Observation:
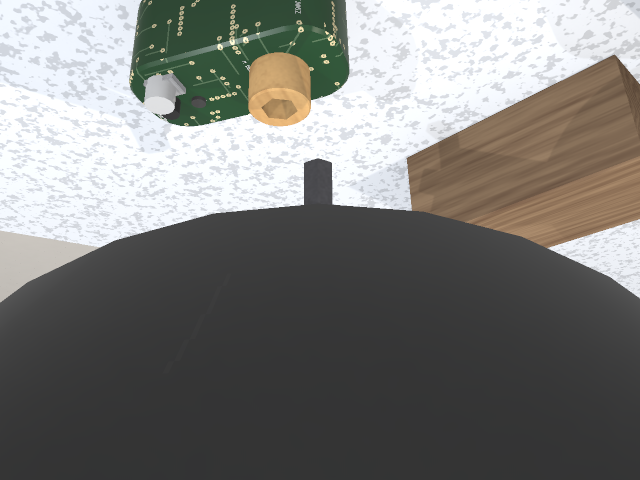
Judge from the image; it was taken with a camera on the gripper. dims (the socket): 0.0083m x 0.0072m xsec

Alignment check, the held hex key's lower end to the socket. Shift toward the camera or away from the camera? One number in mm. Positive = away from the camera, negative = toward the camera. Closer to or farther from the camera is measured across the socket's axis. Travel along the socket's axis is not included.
-11
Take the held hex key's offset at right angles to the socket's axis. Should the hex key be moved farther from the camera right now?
No
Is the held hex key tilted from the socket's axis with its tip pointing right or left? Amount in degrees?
right, 1 deg
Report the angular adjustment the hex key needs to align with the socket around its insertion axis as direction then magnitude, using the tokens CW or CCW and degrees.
CCW 18
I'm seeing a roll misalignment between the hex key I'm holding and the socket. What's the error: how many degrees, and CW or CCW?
18° CW
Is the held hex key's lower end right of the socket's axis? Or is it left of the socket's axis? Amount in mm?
right, 9 mm
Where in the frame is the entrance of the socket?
[279, 109]
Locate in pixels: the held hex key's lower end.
[318, 165]
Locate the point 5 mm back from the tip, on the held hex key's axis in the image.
[318, 183]
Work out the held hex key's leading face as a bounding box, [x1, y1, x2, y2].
[306, 158, 329, 171]
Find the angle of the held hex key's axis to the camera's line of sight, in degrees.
59 deg
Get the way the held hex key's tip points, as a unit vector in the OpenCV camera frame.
[-0.01, -0.92, 0.40]
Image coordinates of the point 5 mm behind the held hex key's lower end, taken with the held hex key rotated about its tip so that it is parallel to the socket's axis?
[318, 183]
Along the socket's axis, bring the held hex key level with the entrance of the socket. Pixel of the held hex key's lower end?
[317, 137]
